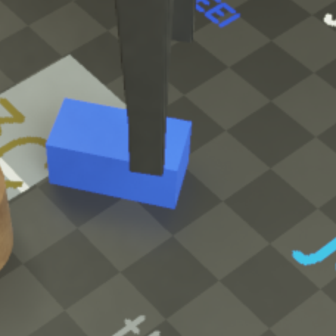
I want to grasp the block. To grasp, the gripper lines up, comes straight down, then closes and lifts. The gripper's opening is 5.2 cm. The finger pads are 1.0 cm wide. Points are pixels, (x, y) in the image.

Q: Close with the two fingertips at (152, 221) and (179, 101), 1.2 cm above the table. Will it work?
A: Yes
